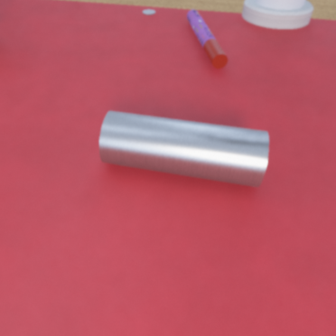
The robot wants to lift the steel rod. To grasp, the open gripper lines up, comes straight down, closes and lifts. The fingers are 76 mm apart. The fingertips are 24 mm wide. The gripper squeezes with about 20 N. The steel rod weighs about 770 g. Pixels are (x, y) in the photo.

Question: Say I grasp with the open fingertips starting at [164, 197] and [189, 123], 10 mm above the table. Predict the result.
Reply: It's held firmly, and lifts cleanly.
